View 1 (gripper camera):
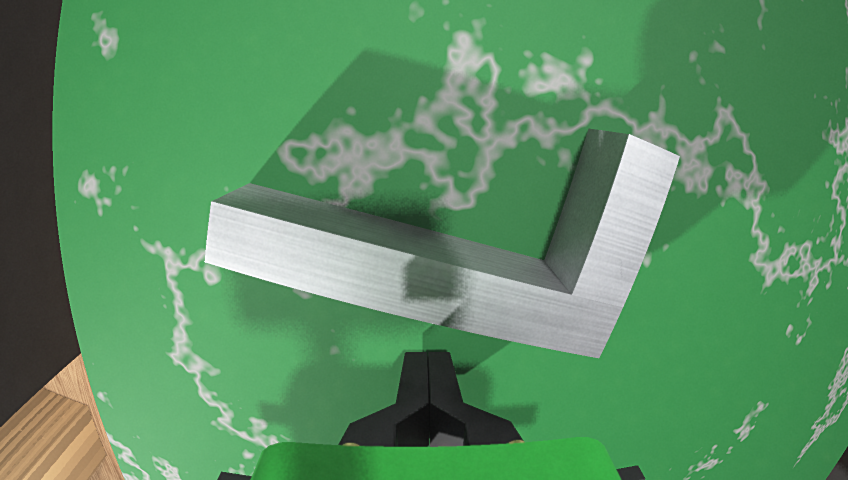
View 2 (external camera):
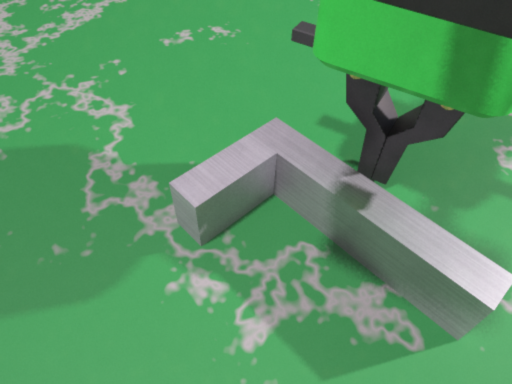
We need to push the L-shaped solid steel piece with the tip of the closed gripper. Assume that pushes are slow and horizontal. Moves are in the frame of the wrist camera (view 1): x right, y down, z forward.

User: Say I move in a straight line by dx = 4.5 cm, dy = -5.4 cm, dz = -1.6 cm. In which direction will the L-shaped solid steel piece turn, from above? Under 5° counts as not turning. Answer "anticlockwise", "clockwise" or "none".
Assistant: anticlockwise
